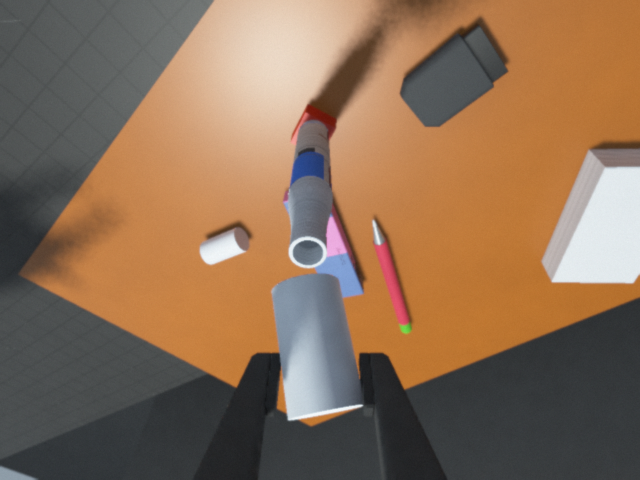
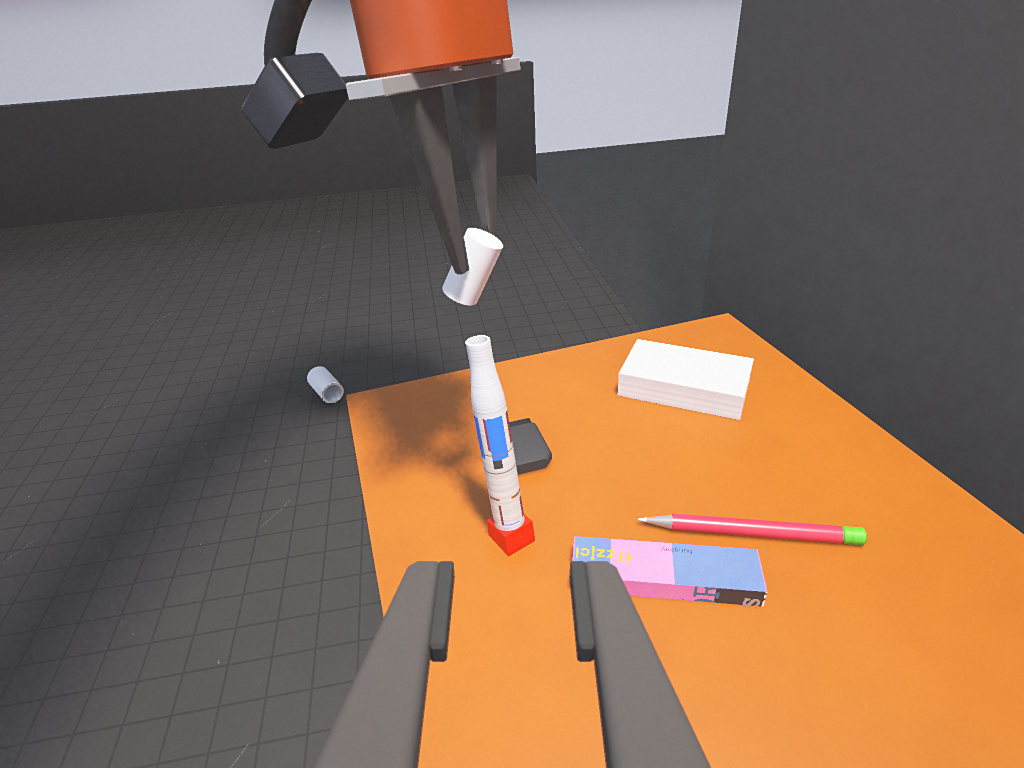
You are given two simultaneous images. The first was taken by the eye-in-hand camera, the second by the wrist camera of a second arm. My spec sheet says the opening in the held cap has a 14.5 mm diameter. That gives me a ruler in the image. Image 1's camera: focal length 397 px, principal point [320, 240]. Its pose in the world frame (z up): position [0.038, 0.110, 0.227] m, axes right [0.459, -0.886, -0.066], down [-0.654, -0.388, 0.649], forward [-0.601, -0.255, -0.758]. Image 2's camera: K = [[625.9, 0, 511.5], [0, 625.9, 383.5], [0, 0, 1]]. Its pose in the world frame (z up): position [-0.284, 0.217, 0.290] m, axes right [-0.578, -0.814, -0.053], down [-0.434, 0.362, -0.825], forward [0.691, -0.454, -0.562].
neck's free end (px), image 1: [308, 253]
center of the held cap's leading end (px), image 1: [305, 286]
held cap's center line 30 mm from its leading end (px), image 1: [325, 404]
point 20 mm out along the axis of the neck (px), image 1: [306, 293]
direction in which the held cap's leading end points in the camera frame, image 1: [-0.17, -0.89, 0.42]
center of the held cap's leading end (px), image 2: [459, 295]
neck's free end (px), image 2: [477, 340]
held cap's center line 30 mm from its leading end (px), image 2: [483, 241]
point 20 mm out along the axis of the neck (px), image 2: [471, 303]
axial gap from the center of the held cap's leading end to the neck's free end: 24 mm
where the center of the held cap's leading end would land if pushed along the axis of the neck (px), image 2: [467, 339]
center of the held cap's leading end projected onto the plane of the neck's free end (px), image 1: [307, 237]
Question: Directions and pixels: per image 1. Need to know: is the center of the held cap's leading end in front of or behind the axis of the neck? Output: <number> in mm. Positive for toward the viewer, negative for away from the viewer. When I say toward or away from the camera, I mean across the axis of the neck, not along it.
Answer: 6
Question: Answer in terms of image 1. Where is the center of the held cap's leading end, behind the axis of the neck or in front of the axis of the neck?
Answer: in front
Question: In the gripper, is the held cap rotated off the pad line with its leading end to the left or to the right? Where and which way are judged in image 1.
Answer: left
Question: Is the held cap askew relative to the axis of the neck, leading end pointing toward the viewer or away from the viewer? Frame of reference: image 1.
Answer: toward
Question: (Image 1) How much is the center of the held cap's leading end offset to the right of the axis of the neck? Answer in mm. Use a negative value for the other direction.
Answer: 0
